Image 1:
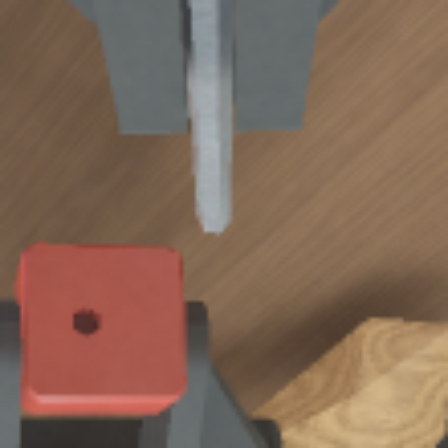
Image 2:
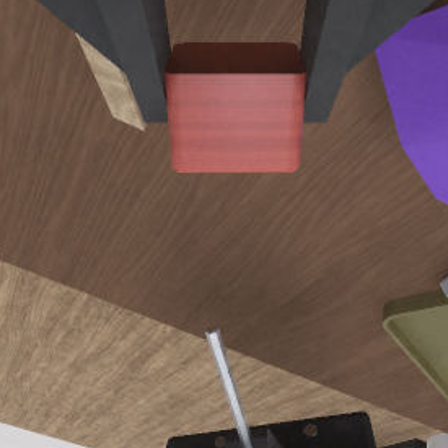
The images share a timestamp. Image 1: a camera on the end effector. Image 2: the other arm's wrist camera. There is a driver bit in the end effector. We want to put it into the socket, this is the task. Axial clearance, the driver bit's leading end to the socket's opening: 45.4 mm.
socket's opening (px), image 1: (86, 321)
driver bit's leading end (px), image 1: (213, 219)
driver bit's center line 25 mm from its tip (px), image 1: (211, 140)
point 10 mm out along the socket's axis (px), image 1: (94, 308)
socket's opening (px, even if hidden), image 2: (249, 150)
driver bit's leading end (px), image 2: (211, 329)
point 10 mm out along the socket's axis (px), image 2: (248, 199)
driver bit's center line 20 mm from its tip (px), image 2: (229, 385)
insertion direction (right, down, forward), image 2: [0.00, -0.79, -0.61]
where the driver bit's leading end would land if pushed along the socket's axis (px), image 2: (204, 144)
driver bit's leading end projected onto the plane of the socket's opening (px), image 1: (147, 302)
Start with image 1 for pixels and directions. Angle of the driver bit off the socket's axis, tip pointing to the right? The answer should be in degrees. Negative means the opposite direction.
12
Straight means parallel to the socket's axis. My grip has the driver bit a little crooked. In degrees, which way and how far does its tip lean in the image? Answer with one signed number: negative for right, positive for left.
-12°
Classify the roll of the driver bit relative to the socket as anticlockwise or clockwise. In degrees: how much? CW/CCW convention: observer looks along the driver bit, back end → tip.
Can't tell exactly from this view: probably between 9 deg clockwise and 28 deg anticlockwise. A closer look or another angle would help.
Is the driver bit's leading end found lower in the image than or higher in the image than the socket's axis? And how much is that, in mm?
3.0 mm higher
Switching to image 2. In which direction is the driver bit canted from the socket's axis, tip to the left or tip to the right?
left
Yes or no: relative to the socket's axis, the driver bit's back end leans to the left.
no
